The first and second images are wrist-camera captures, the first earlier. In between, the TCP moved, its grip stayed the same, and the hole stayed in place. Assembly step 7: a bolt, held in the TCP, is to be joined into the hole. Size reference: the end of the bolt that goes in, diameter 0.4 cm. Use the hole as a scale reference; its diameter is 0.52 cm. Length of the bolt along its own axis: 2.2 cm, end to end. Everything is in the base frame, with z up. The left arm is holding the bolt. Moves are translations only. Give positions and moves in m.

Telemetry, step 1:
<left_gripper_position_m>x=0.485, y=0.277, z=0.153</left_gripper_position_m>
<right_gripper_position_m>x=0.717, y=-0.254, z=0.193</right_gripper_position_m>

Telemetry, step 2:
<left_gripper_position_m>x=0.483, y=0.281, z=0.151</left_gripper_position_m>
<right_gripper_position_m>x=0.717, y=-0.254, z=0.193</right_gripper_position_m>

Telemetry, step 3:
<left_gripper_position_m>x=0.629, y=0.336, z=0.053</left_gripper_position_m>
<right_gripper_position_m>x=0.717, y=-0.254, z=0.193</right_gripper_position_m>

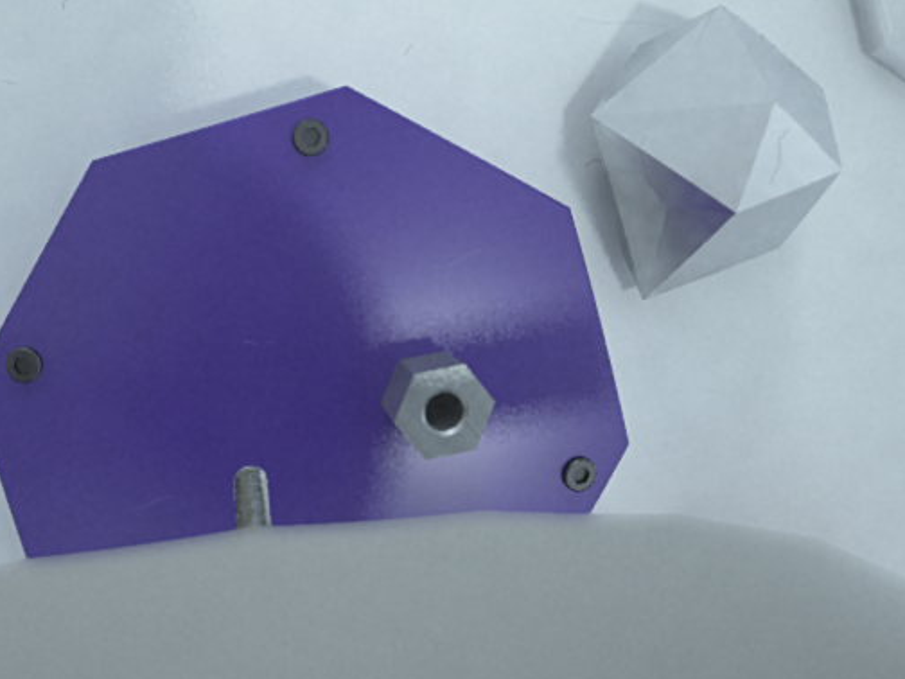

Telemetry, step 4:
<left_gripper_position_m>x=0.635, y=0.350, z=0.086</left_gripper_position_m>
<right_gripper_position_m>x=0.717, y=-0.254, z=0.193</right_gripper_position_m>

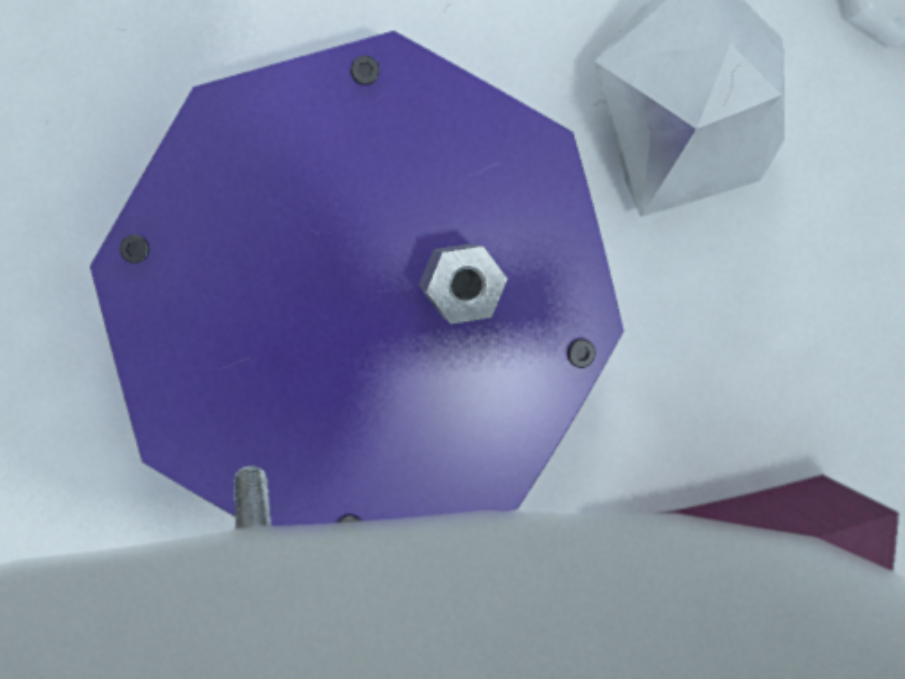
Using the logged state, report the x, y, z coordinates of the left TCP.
x=0.635, y=0.350, z=0.086
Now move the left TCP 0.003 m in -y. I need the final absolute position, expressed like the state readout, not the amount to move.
x=0.635, y=0.347, z=0.086
